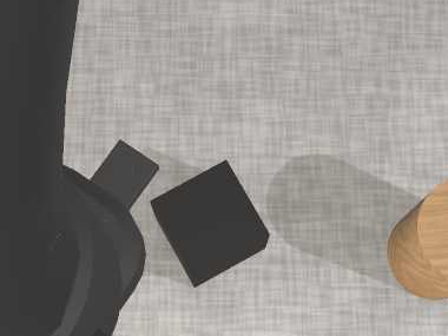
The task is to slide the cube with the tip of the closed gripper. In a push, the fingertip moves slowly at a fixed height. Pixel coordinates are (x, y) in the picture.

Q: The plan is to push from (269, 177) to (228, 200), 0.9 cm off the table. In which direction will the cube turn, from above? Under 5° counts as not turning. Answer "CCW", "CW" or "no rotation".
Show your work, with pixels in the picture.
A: In the picture, it goes mostly left.
The center of mass is at (209, 225). Projected to the push's height, it's at (210, 230).
The push's line passes above the center of mass.
Pushing left, above the center of mass, turns it counterclockwise.
Answer: CCW
